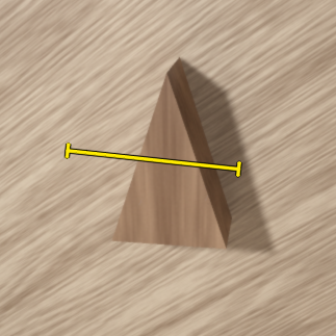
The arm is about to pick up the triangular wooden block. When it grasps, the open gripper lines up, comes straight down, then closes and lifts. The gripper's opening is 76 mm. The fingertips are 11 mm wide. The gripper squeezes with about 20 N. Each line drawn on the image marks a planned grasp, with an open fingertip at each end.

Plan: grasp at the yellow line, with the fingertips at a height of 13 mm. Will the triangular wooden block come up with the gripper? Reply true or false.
true
